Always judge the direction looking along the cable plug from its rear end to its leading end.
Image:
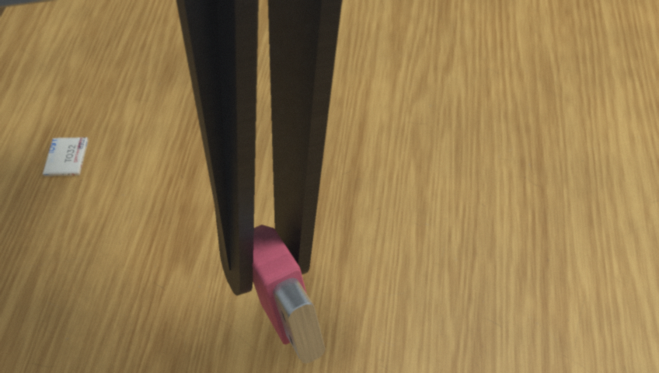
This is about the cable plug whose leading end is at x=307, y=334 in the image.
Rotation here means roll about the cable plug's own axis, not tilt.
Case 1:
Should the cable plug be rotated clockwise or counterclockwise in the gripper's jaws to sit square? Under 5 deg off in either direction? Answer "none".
counterclockwise

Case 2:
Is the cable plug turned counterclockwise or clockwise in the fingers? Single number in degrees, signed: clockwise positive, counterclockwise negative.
12
